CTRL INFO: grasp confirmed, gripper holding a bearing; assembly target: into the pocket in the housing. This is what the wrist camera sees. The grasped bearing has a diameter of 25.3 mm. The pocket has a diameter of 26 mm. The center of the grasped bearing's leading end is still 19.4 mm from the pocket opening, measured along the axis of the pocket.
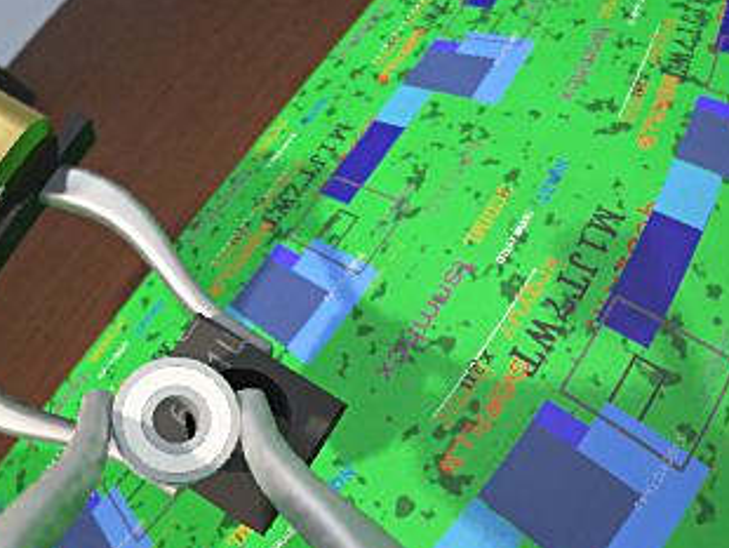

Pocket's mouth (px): (239, 420)
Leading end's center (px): (173, 427)
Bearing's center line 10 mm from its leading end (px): (176, 419)
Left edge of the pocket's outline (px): (186, 421)
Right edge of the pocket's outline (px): (291, 418)
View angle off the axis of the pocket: 4°
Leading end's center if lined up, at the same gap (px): (238, 414)
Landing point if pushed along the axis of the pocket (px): (182, 431)
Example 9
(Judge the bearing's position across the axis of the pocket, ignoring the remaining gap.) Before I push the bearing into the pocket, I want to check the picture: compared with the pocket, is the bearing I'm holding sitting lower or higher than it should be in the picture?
lower
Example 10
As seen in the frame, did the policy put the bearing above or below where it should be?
Below
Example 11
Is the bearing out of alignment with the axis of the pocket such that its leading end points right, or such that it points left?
Left
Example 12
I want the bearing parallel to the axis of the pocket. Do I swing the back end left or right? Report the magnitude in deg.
Left, 10°
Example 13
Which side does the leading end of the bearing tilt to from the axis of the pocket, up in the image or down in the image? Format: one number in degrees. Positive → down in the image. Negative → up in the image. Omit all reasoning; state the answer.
5
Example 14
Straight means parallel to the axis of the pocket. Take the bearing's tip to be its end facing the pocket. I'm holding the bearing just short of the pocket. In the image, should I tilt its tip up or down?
Up
